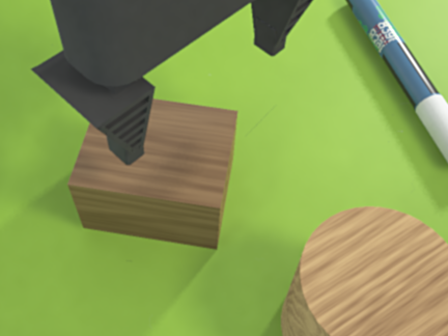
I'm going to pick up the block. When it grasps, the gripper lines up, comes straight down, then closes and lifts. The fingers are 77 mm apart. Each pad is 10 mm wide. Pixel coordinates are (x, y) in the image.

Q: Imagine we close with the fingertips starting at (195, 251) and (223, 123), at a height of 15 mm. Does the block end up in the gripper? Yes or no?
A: Yes
